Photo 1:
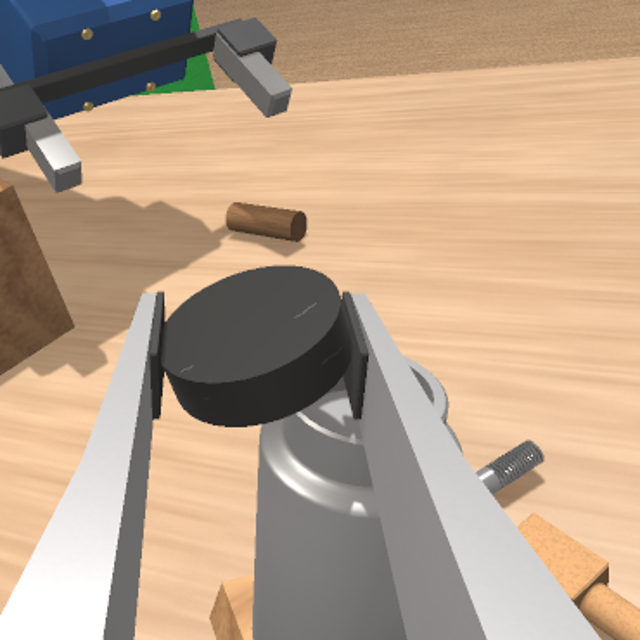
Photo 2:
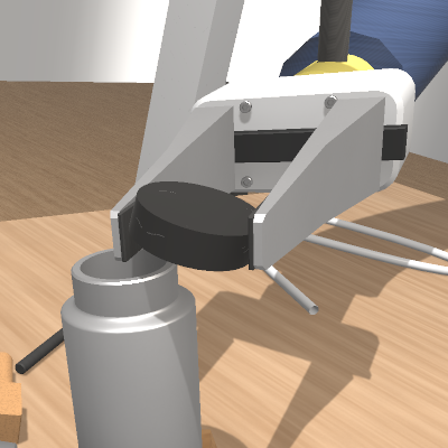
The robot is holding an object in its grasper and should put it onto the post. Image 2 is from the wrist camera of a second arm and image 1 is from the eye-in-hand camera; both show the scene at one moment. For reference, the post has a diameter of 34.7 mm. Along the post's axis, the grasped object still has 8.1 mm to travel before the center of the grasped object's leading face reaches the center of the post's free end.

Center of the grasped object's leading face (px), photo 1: (262, 362)
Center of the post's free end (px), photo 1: (366, 389)
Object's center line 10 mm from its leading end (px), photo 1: (248, 324)
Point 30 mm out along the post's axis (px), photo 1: (380, 266)
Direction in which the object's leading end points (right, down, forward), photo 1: [0.32, 0.82, 0.48]
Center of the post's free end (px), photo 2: (123, 263)
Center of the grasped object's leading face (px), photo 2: (189, 241)
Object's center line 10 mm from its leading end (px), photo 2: (198, 211)
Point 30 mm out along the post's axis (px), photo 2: (114, 172)
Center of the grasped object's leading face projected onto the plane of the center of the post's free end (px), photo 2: (191, 265)
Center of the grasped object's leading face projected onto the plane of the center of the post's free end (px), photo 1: (261, 393)

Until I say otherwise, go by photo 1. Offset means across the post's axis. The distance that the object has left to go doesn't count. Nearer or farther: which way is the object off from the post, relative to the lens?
Nearer

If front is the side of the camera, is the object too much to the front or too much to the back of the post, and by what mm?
Too much to the front, 5.1 mm.

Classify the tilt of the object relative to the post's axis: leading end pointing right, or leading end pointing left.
Right

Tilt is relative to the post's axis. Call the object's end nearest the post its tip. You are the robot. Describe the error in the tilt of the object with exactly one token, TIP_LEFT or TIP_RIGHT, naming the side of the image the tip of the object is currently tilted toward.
TIP_RIGHT

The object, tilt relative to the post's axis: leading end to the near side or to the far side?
Far side

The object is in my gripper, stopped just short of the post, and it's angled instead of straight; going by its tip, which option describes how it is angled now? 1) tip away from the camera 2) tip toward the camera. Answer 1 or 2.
1

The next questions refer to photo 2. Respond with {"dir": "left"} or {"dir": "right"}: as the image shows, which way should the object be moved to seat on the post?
{"dir": "left"}

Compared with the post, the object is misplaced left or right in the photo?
Right
